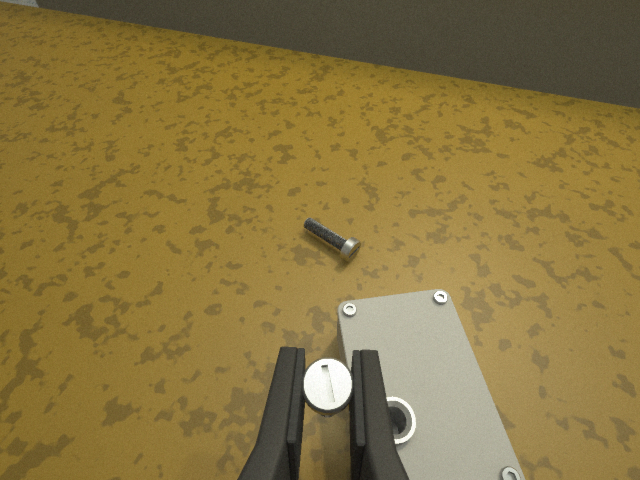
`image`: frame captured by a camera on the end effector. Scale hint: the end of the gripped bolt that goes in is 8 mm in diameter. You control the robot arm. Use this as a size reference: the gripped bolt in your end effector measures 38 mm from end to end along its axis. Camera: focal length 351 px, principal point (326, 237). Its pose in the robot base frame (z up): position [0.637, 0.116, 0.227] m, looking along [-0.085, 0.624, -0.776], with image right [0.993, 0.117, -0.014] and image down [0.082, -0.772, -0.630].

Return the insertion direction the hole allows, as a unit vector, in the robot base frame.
[0.00, 0.00, -1.00]

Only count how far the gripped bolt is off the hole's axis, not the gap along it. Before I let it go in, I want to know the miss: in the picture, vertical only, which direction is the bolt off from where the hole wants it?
Up

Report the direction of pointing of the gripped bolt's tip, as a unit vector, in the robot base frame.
[-0.02, 0.07, -1.00]

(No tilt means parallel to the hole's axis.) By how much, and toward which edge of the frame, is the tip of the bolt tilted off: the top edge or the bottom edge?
4° toward the top edge

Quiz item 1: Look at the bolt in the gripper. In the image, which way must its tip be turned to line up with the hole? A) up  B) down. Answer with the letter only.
B

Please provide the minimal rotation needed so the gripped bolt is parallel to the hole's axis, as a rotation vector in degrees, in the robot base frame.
[-4, -1, 0]

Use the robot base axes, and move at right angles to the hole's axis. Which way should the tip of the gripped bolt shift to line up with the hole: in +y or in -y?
-y

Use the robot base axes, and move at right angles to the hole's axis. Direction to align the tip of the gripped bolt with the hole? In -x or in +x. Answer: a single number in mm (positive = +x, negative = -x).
24.9
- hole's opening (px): (394, 419)
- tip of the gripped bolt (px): (327, 406)
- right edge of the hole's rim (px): (407, 419)
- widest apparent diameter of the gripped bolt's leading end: 23 px
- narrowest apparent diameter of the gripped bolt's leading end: 20 px
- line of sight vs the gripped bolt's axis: 9°
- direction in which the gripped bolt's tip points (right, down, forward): [0.00, 0.57, 0.82]

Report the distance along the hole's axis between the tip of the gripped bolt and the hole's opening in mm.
Hard to tell when looking along the axis: roughly 0 to 4 mm. A side view would settle it.
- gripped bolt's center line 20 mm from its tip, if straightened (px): (326, 390)
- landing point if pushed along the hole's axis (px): (327, 407)
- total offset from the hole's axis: 24.9 mm
